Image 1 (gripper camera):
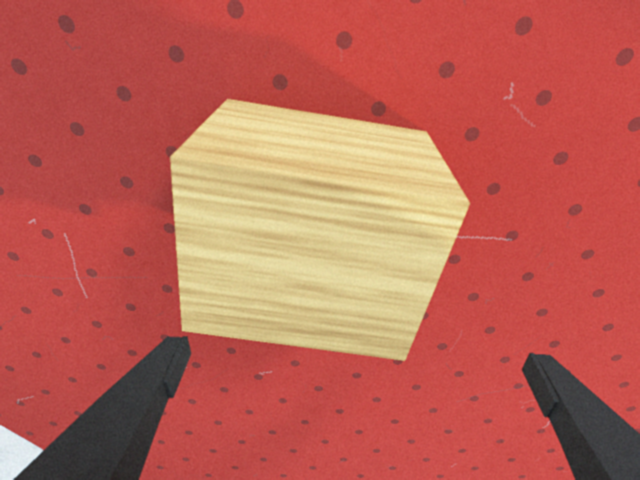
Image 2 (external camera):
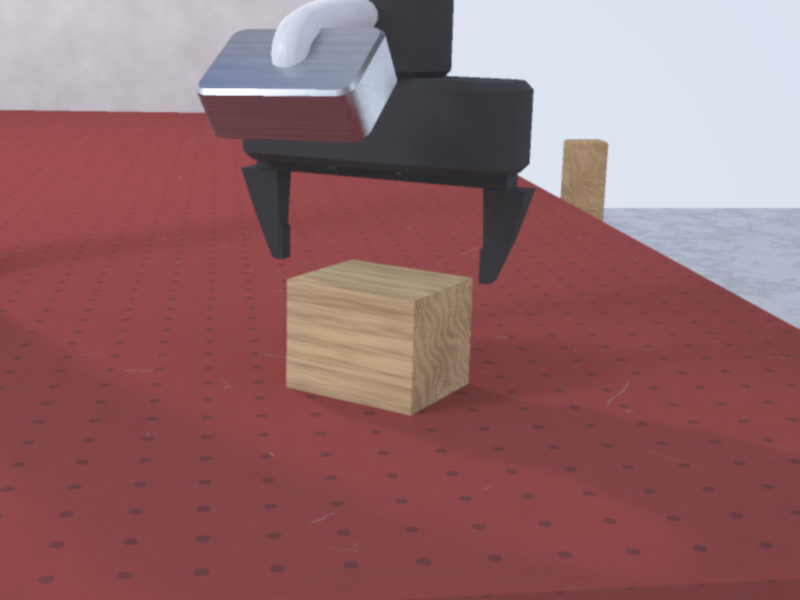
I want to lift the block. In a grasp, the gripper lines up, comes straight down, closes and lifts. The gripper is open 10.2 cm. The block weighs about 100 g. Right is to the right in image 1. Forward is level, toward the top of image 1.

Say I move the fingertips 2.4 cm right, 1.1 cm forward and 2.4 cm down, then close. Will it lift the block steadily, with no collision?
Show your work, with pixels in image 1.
Open fingertips: (275, 270) and (578, 283)
Their height above the table: 2.3 cm
Way in: a finger hits the block at (256, 319).
Answer: No

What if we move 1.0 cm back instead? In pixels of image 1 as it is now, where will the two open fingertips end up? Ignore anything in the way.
(196, 366) and (514, 382)

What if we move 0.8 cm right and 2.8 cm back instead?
(227, 401) and (523, 416)

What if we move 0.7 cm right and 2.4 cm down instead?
(230, 293) and (517, 306)

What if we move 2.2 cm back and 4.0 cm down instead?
(230, 306) and (470, 317)

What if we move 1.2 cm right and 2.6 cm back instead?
(238, 398) and (537, 413)

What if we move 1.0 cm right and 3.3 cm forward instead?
(203, 257) and (601, 274)

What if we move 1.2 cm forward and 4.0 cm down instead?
(218, 239) and (490, 251)
